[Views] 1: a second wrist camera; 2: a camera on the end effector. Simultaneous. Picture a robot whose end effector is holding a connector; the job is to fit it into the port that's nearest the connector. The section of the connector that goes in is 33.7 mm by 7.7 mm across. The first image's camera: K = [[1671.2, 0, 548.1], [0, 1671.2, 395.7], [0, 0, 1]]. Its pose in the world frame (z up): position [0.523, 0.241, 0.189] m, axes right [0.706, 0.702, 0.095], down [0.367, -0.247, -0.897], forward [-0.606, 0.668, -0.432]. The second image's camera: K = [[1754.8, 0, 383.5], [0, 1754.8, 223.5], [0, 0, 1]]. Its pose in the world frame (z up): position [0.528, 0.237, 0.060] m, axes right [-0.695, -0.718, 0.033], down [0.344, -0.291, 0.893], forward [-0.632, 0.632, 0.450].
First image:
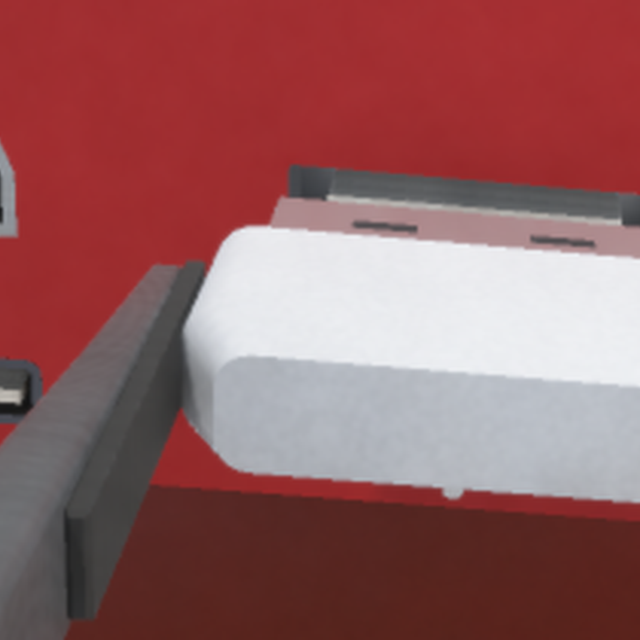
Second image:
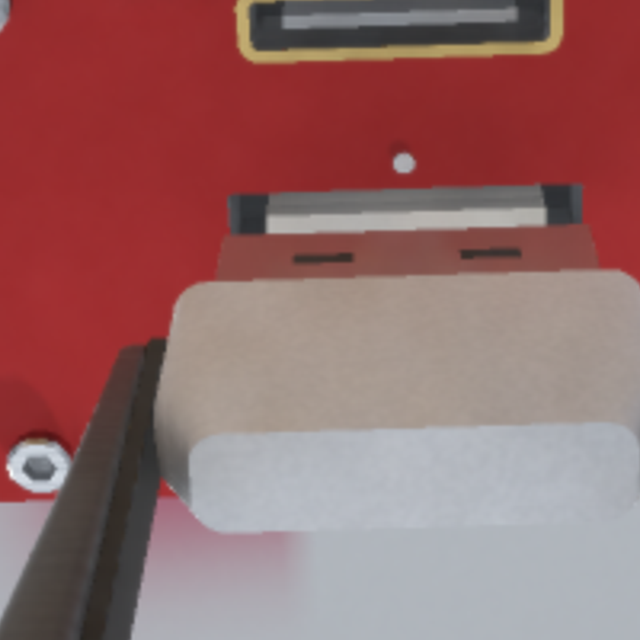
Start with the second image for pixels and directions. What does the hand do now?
It's lined up and straight, so guide it straight in.
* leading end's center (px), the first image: (472, 254)
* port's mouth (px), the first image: (474, 222)
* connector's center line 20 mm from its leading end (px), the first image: (465, 348)
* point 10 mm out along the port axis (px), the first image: (471, 262)
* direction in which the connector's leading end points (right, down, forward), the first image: [-0.02, -0.43, 0.90]
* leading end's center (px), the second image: (407, 265)
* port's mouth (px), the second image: (406, 226)
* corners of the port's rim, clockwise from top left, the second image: (226, 194), (583, 183), (581, 258), (232, 268)
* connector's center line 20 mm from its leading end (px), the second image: (411, 380)
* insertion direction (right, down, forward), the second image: [0.00, -0.45, 0.89]
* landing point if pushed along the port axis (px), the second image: (406, 226)
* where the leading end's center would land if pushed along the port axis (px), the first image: (474, 222)
